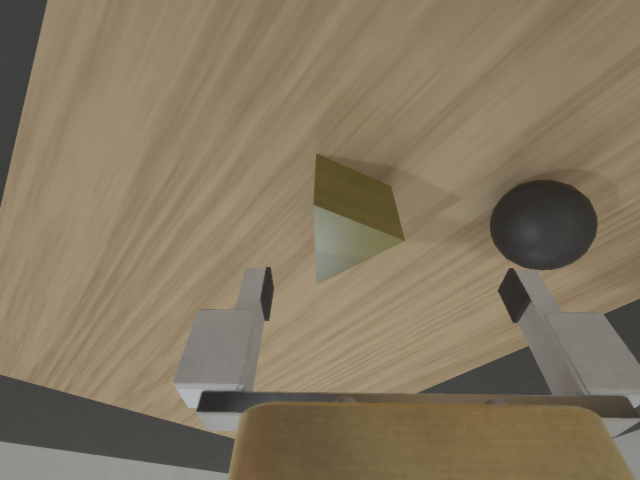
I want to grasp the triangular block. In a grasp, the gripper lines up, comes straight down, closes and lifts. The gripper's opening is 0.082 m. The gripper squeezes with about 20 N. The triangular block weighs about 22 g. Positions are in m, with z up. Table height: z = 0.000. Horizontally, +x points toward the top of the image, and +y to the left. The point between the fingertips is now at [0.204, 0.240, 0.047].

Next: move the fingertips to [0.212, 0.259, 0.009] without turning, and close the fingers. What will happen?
It's held firmly, and lifts cleanly.

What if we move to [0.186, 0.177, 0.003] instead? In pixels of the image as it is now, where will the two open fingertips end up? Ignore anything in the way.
[415, 235] and [585, 236]

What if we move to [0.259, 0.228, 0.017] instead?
[304, 93] and [566, 92]

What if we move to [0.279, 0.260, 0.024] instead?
[181, 20] and [495, 16]

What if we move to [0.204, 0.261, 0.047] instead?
[214, 276] and [442, 278]
